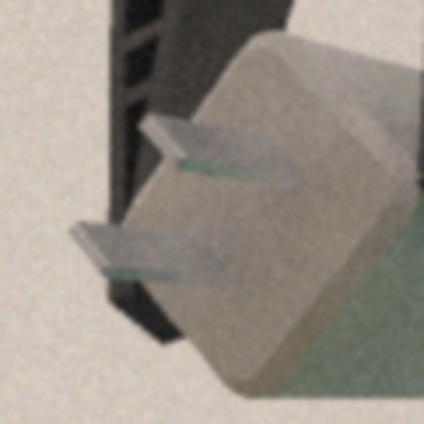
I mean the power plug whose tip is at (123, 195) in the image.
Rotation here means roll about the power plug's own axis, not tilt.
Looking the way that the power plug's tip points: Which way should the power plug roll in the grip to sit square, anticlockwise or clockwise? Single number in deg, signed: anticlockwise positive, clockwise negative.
31
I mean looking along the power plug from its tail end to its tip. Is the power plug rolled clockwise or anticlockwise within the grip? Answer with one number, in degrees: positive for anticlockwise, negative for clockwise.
-31
